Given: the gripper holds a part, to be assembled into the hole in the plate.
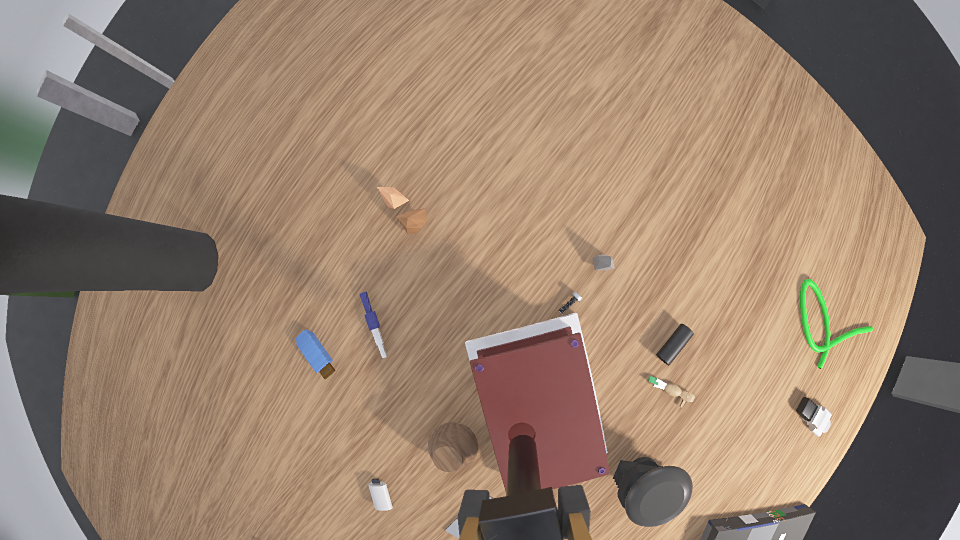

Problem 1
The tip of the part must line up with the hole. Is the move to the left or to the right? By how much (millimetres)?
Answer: 0 mm

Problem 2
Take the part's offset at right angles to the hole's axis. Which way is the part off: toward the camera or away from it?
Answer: Toward the camera, 3 mm.

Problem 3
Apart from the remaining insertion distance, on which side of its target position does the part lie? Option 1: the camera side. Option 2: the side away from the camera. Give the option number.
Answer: 1

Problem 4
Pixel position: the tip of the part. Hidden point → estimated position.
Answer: [522, 446]

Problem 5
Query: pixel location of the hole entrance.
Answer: [521, 435]

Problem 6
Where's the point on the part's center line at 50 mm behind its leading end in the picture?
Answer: [523, 487]

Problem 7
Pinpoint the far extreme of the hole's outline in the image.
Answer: [522, 447]

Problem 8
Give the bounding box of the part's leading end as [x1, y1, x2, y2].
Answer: [509, 434, 536, 458]

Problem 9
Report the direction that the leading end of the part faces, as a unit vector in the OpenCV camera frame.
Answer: [0.10, 0.07, 0.99]

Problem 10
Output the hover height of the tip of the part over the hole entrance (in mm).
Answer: 26 mm

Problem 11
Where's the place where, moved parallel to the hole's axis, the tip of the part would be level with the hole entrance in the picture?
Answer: [522, 431]

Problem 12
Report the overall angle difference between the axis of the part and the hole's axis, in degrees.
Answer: 0°
